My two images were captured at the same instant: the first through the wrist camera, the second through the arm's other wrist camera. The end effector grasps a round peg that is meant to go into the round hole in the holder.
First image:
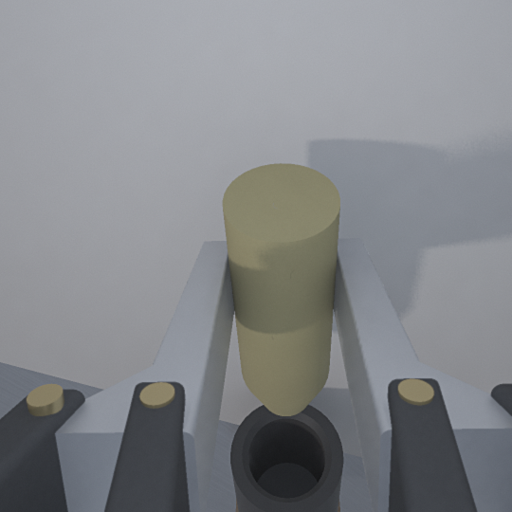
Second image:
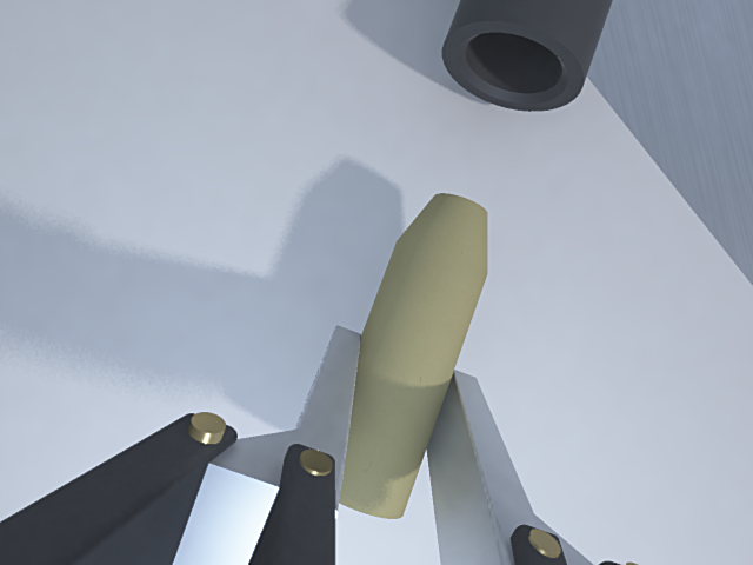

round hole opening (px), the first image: x=286, y=453
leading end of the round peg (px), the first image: x=285, y=392
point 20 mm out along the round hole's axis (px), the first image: x=286, y=423
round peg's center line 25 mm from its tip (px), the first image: x=284, y=341
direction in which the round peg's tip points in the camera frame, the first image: [0.04, 0.78, 0.63]
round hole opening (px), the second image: x=510, y=71
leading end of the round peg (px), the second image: x=460, y=205
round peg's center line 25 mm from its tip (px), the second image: x=426, y=298
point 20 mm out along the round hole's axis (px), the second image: x=484, y=139
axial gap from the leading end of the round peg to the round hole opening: 38.6 mm
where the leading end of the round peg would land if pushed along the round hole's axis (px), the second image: x=509, y=71
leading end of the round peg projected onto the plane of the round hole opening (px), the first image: x=287, y=453
